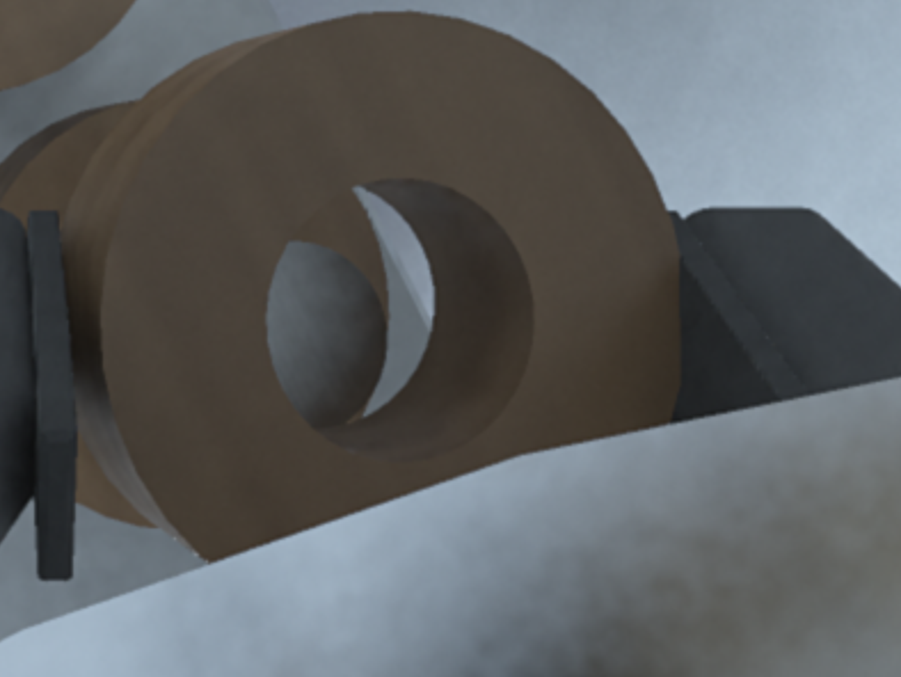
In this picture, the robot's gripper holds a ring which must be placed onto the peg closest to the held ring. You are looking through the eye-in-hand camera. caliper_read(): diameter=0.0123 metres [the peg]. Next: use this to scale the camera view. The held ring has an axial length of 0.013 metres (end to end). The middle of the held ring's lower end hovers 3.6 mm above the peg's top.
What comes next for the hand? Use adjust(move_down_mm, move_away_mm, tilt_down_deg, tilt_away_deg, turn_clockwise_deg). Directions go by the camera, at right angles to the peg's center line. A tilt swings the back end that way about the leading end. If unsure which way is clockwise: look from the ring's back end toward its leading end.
adjust(2.6, 0.5, 0, 0, 0)
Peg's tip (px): x=293, y=340
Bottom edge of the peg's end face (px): x=272, y=438
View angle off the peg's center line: 20.7°
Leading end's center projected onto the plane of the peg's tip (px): x=295, y=298
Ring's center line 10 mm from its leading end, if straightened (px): x=382, y=316
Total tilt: 0.0°
